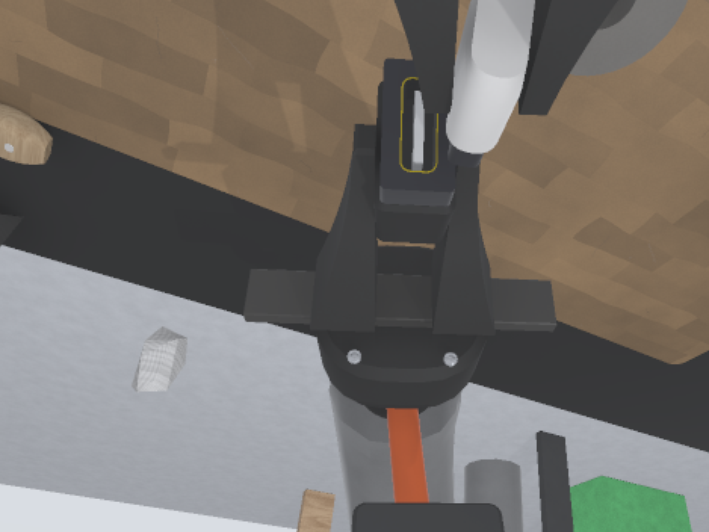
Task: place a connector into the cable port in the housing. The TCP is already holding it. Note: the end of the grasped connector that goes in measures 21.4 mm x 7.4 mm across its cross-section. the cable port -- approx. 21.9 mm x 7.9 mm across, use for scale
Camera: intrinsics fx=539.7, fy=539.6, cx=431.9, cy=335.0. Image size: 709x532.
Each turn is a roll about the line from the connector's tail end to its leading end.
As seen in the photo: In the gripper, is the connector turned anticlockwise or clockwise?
Clockwise
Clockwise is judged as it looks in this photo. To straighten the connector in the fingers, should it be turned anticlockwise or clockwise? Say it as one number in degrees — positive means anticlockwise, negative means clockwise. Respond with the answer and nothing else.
7
